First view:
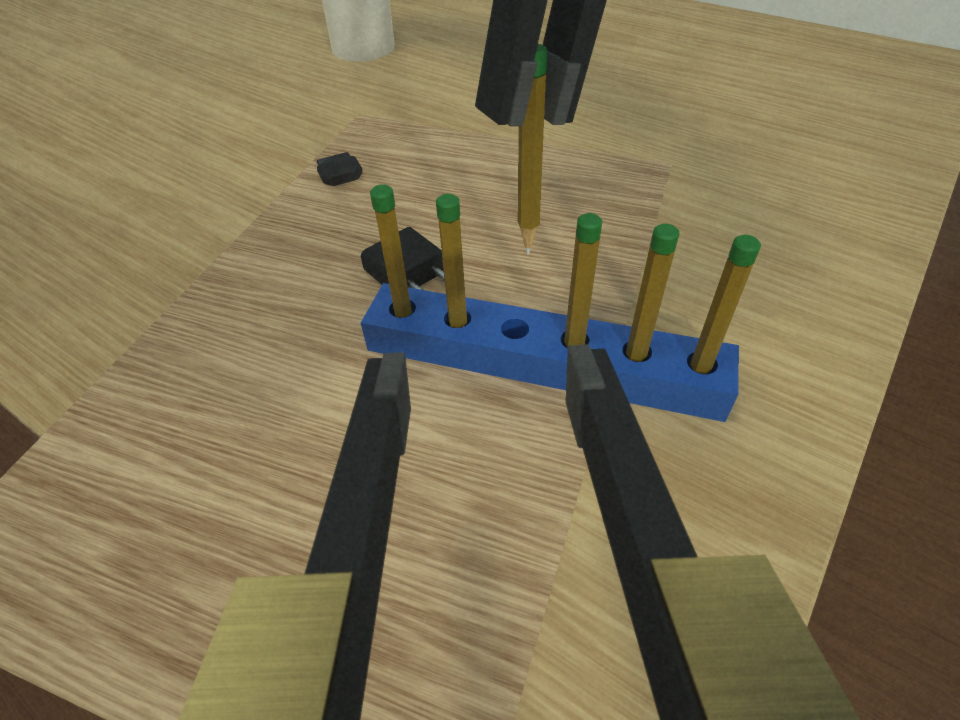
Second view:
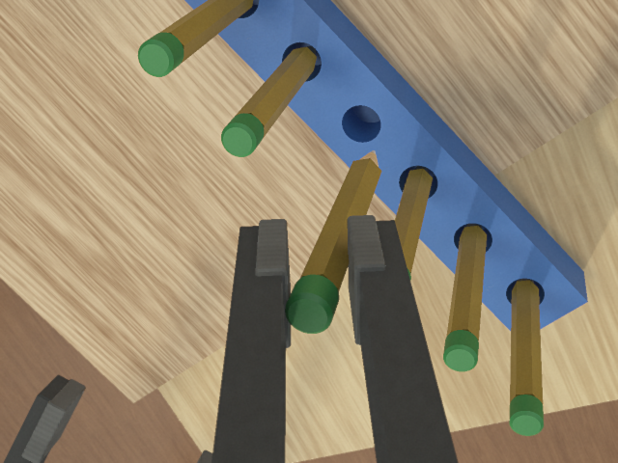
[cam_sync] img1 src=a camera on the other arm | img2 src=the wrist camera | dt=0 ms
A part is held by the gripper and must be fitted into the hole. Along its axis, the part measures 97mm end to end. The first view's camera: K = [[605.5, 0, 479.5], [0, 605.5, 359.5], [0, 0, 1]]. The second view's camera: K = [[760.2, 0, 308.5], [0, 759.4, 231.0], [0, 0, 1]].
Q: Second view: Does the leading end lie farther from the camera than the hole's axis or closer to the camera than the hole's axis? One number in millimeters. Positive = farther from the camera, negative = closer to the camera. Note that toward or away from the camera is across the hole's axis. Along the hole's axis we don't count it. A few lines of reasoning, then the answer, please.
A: The second view: leading end at (373, 151), hole at (361, 124)
The first view: leading end at (527, 254), hole at (515, 328)
Let g be the gap along the axis, d the offset away from the second view's camera, and s the offset to the right in the second view
s ≈ 7.9 mm
In the second view it looks 6.3 mm out along the axis: 0.4 g + 0.91 d - 0.03 s = 6.3
In the first view it looks 37.0 mm out along the axis: 0.69 g - 0.71 d + 0.13 s = 37.0
Solving: g = 41.0 mm, d = -10.8 mm
Final answer: -10.8
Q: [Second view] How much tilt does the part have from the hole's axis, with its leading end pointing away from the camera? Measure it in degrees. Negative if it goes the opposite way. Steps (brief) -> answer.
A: Leading end at (373, 151)
50 mm back along its center line: (346, 220)
If it were straight, that would be at (343, 225)
The difference has a component of 5.7 px closer to the camera
At about 3.17 px/mm, that's 5.7 / 3.17 = 1.8 mm
Its back end leans asin(1.8 / 50) = 2° that way, so its leading end points farther from the camera
Final answer: 2
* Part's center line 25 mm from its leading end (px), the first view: (528, 210)
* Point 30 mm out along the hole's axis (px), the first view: (515, 286)
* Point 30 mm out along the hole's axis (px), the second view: (346, 156)
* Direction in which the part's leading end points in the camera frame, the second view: [0.22, -0.46, 0.86]
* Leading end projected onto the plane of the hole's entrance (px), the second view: (391, 108)
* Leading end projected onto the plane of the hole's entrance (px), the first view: (525, 312)
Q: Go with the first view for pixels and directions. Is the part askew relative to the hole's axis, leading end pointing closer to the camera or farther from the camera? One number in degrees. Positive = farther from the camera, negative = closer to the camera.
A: -2
